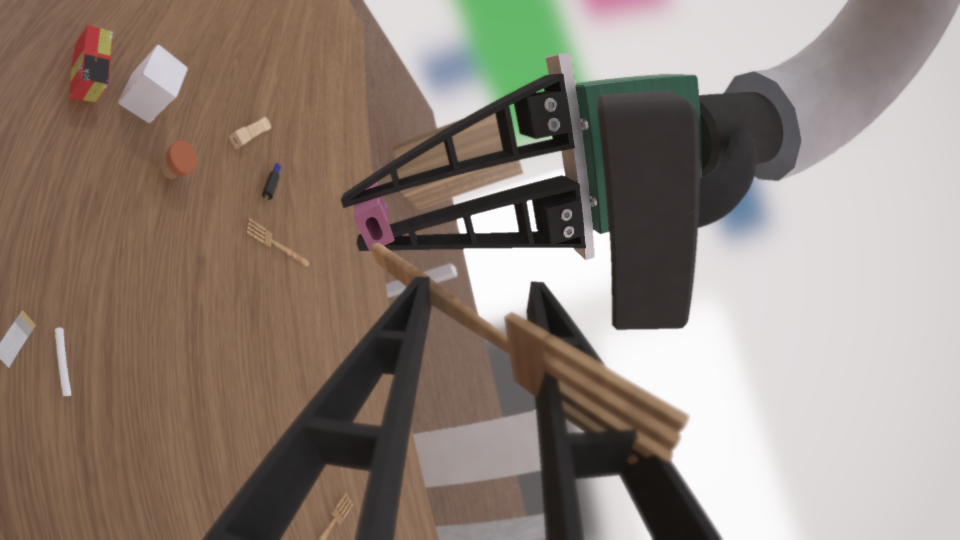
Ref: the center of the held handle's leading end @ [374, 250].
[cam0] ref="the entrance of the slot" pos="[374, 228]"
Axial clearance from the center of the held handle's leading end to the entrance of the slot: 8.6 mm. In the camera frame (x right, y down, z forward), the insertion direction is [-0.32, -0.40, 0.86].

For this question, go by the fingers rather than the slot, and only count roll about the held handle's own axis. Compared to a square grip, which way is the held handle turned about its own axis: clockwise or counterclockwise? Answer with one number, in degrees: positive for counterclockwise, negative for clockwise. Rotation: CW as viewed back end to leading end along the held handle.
14
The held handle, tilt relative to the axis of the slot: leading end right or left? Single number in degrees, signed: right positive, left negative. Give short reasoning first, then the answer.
Leading end at [374, 250]
50 mm back along its center line: [456, 309]
If it were straight, that would be at [389, 327]
The difference has a component of 71.0 px right
At about 4.26 px/mm, that's 71.0 / 4.26 = 16.7 mm
Its back end leans asin(16.7 / 50) = 20° that way, so its leading end points left
=> -20
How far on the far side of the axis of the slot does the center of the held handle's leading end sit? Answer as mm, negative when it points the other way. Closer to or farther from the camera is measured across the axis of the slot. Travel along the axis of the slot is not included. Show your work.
Leading end at [374, 250], slot at [374, 228]
Gap along the axis ≈ 8.6 mm
Pushed straight in, it lands at [373, 242]
Its miss has a component of 13.2 px to the far side
Scale that way ≈ 2.6 px/mm
Offset = 13.2 / 2.6 = 5.1 mm
=> 5.1
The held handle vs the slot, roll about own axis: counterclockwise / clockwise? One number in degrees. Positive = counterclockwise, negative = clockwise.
-7
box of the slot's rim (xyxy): [365, 217, 383, 240]
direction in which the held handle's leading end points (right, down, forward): [-0.62, -0.32, 0.72]
